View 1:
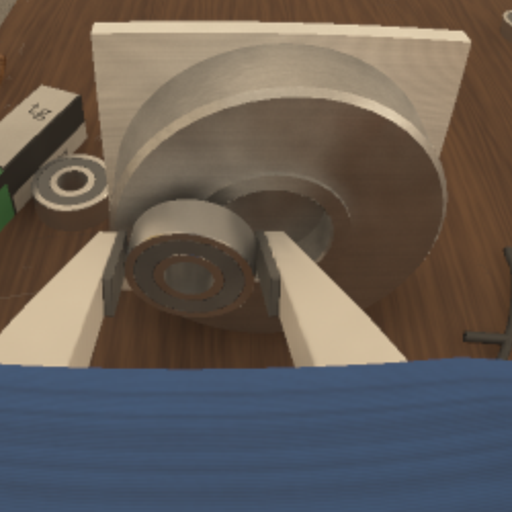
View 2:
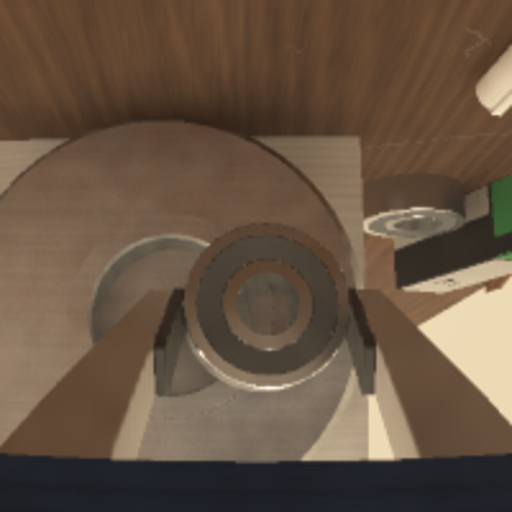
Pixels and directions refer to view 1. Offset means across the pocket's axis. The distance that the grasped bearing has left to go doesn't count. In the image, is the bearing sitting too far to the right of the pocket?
No

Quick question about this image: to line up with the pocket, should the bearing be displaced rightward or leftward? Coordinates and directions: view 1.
It should be displaced rightward.

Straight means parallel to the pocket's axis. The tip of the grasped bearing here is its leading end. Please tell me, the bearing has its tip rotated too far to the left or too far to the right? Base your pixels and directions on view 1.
Too far to the right.

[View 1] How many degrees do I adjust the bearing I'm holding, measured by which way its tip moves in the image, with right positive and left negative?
-7°

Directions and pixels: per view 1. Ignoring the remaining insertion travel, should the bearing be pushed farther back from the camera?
Yes.
